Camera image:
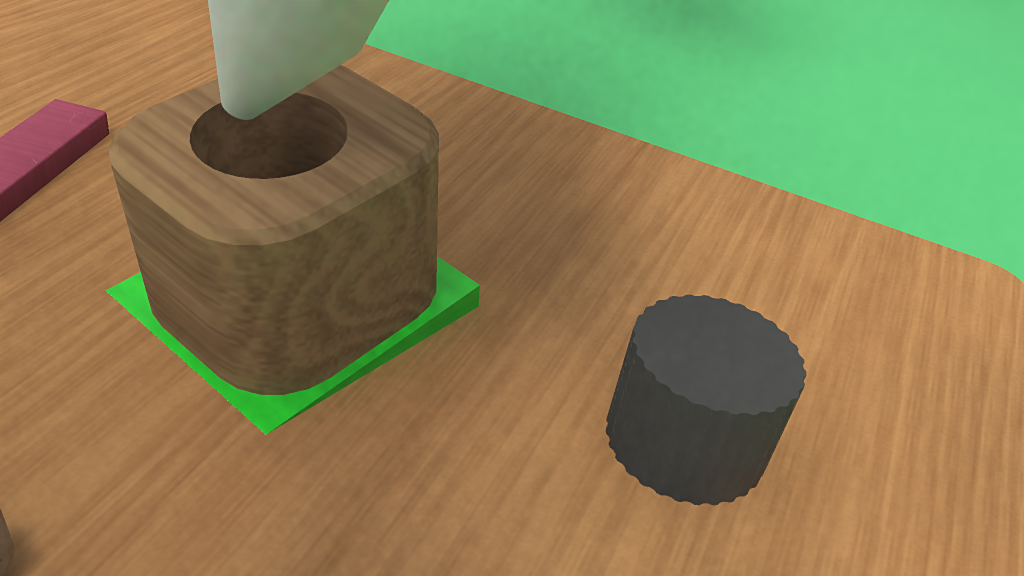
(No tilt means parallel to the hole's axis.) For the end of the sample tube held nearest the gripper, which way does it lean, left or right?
right
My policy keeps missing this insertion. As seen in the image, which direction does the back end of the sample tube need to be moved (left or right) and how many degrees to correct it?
Left, 25 degrees
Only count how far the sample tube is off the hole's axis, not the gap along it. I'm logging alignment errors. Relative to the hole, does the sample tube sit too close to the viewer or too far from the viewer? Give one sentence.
It sits too far from the viewer.
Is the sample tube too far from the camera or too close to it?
Too far from the camera, by 2.3 mm.
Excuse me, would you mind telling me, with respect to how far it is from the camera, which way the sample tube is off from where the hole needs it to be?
Too far from the camera
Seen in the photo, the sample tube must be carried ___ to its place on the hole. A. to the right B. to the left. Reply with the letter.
A
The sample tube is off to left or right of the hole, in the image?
Left
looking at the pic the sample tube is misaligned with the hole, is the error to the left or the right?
to the left
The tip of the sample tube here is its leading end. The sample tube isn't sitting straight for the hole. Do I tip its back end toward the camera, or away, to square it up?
Away
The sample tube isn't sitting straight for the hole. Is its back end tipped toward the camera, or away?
Toward
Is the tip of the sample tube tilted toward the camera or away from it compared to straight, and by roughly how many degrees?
Away from the camera, 13°
